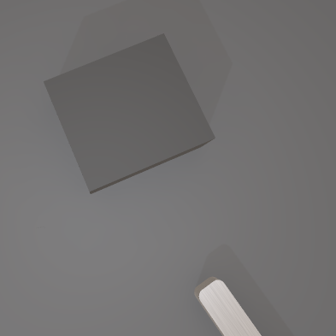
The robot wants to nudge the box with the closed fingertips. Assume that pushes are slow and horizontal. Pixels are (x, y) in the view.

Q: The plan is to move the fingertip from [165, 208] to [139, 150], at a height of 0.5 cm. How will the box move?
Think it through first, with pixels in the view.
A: In the view, it goes mostly up.
The center of mass is at [126, 116].
The push's line passes through the center of mass.
Pushing up, through the center of mass, slides it with almost no turn.
Answer: It slides along with almost no turn.
